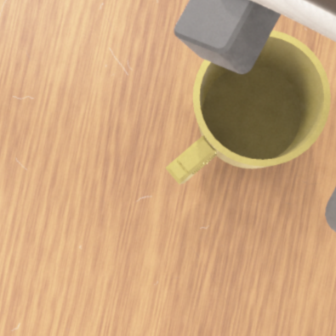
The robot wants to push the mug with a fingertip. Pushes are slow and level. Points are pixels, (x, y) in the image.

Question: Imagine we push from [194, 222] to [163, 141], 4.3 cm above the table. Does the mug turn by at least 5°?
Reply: Yes
